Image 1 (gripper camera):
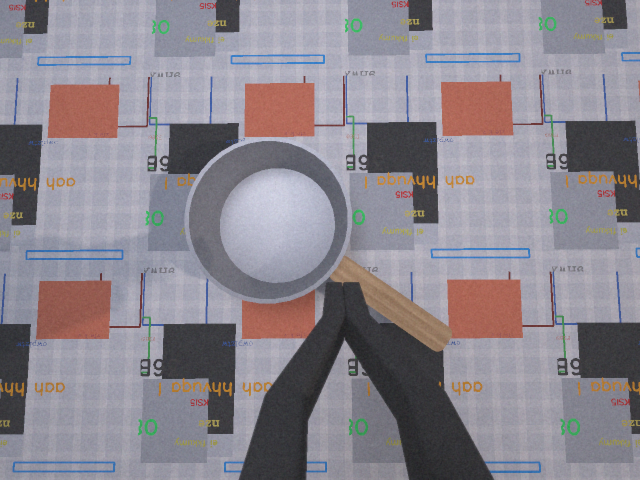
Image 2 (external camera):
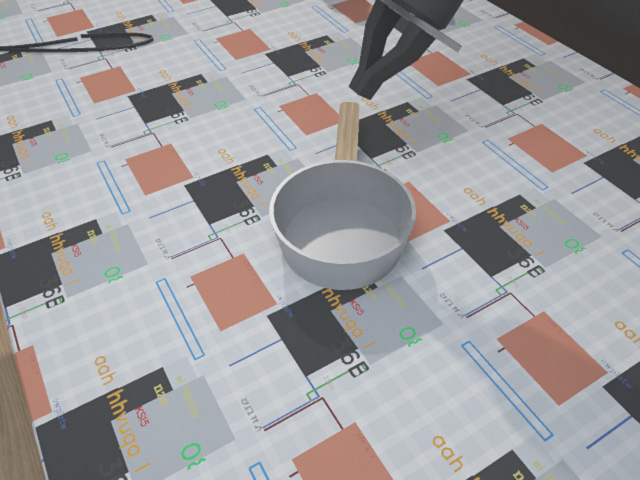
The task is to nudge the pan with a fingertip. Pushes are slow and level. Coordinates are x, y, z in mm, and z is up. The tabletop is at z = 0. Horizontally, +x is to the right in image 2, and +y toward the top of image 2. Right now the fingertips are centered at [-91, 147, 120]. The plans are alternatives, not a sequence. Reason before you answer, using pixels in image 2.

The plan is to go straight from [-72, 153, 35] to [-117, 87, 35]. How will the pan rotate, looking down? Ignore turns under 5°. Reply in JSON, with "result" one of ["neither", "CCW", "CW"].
Center of mass: [342, 223]
Path: [374, 162] to [330, 208]
Looking along the push, its line passes 10 mm right of the center of mass.
Pushing on the right turns it counterclockwise.
Answer: {"result": "CCW"}

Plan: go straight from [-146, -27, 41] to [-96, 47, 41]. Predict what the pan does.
Center of mass: [342, 223]
Path: [295, 306] to [355, 236]
Looking along the push, its line passes 30 mm right of the center of mass.
Pushing on the right turns it counterclockwise.
Answer: It slides, and turns counterclockwise by about 20° (seen from above).

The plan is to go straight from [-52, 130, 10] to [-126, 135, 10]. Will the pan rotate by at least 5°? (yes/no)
Center of mass: [342, 223]
Path: [393, 195] to [320, 192]
Looking along the push, its line passes 49 mm right of the center of mass.
Pushing on the right turns it counterclockwise.
Answer: yes

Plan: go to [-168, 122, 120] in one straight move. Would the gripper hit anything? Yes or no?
Path of the gripper's tip: [359, 93] to [271, 110]
Height above the table: 120 mm to 120 mm
Nothing is in the way.
Answer: No

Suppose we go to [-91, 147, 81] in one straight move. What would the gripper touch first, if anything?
Path of the gripper's tip: [359, 93] to [357, 129]
Height above the table: 120 mm to 81 mm
Nothing is in the way.
Answer: Nothing
